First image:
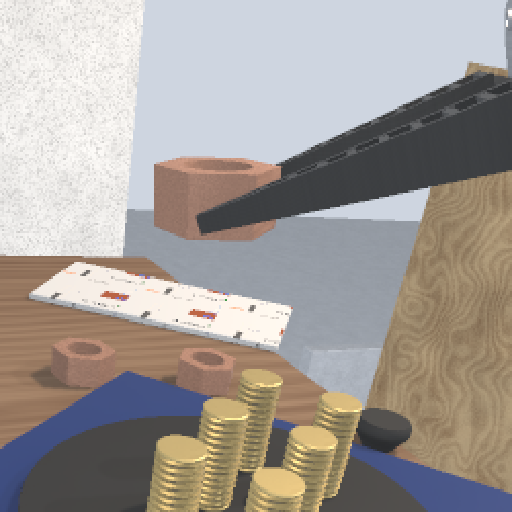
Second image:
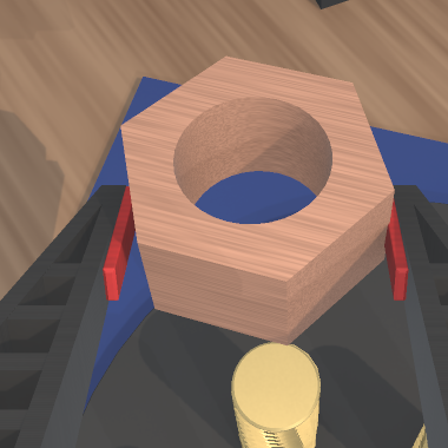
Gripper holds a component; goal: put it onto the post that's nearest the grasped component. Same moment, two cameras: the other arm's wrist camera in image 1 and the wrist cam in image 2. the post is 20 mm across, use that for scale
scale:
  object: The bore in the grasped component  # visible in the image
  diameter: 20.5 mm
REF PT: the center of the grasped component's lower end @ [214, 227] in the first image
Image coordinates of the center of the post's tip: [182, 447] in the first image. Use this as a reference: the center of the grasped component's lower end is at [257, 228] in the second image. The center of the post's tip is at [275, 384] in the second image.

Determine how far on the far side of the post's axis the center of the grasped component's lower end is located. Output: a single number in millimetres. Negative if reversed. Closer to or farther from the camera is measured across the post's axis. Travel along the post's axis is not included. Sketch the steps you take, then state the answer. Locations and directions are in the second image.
The second image: lower end at [257, 228], post at [275, 384]
The first image: lower end at [214, 227], post at [182, 447]
Let g be the gap along the axis, d the offset away from the second image's camera, and s the offset to the right in the second image
s ≈ -1.8 mm
In the second image it looks 21.3 mm out along the axis: 0.28 g + 0.96 d + 0.02 s = 21.3
In the first image it looks 66.2 mm out along the axis: 0.89 g + 0.02 d + 0.46 s = 66.2
Solving: g = 75.3 mm, d = 0.3 mm
So: 0.3
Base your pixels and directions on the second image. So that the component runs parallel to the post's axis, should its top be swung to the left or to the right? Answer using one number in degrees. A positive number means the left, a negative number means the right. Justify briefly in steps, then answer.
Lower end at [257, 228]
10 mm back along its center line: [255, 188]
If it were straight, that would be at [255, 195]
The difference has a component of 0.1 px to the left
At about 7.45 px/mm, that's 0.1 / 7.45 = 0.0 mm
Its top leans asin(0.0 / 10) = 0° that way
So: 0
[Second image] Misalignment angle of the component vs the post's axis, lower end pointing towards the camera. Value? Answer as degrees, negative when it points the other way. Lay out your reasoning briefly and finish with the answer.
Lower end at [257, 228]
10 mm back along its center line: [255, 188]
If it were straight, that would be at [255, 195]
The difference has a component of 7.3 px further from the camera
At about 6.57 px/mm, that's 7.3 / 6.57 = 1.1 mm
Its top leans asin(1.1 / 10) = 6° that way, so its lower end points nearer to the camera
So: 6
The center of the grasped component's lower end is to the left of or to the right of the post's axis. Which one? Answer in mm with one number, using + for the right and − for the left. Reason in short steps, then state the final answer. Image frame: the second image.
Lower end at [257, 228], post at [275, 384]
Gap along the axis ≈ 75.4 mm
Pushed straight on, it lands at [267, 384]
Its miss has a component of 8.2 px to the left
Scale that way ≈ 4.63 px/mm
Offset = 8.2 / 4.63 = 1.8 mm
So: -1.8
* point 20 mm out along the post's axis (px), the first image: [189, 395]
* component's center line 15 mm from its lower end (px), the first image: [217, 172]
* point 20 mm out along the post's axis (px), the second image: [274, 354]
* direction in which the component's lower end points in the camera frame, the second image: [0.01, 0.65, 0.76]
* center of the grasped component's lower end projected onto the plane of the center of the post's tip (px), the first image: [180, 449]
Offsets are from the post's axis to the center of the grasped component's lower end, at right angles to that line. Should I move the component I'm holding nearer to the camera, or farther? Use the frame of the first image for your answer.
I should move it farther.
